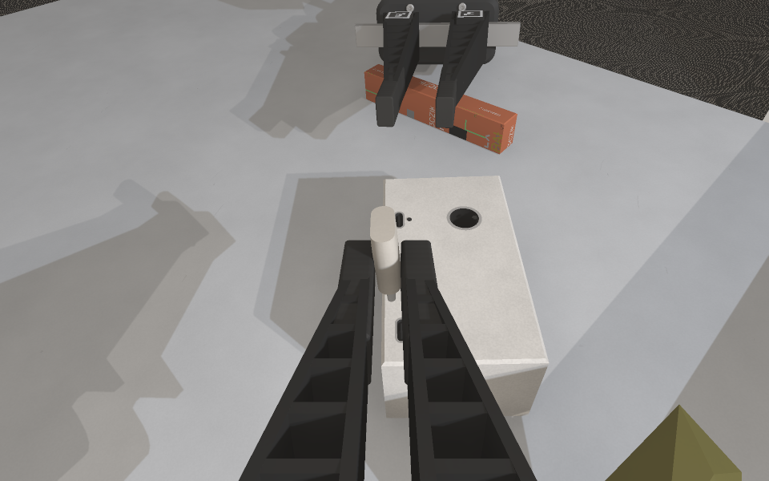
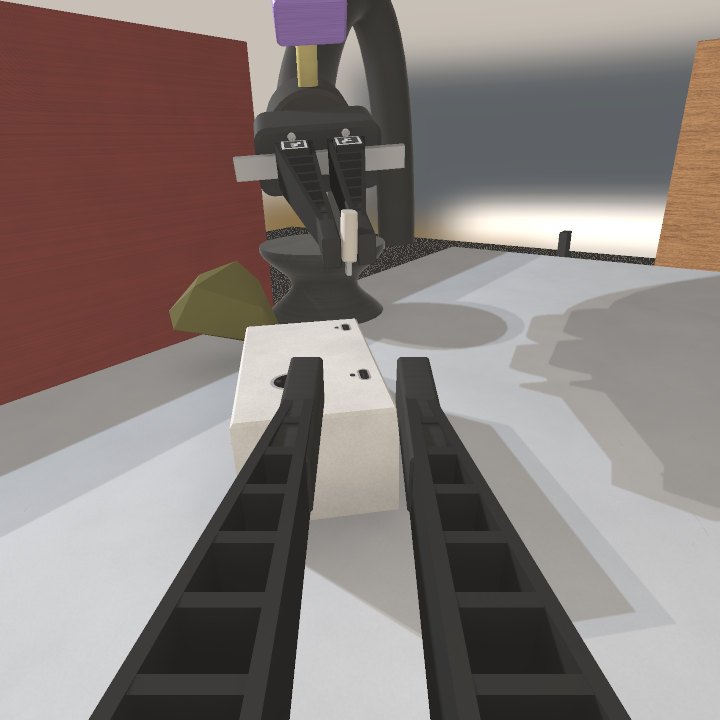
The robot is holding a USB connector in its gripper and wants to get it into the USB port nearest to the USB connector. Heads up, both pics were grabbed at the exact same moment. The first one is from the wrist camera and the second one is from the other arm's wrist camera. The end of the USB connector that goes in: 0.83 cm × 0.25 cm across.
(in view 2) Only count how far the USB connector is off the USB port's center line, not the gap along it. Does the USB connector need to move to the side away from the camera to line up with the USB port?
No

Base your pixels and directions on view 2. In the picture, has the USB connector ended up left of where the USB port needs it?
No

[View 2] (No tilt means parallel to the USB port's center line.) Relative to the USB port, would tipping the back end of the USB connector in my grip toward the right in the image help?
No

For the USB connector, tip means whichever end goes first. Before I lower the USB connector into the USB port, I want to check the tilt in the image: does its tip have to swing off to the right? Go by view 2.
Yes

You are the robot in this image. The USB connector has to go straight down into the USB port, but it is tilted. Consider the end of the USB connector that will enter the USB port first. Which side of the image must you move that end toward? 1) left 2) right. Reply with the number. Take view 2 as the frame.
2
